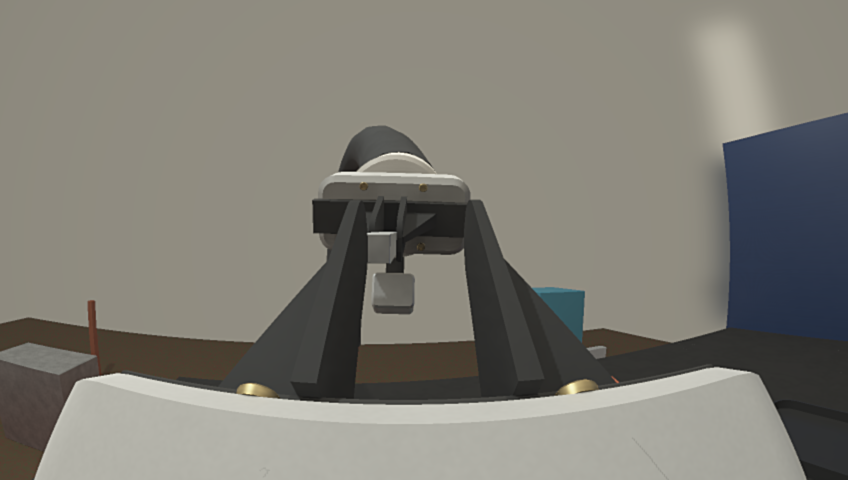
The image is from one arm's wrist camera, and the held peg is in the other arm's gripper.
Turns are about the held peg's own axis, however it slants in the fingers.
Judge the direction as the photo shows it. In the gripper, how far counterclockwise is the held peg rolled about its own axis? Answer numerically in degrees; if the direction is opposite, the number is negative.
1.0
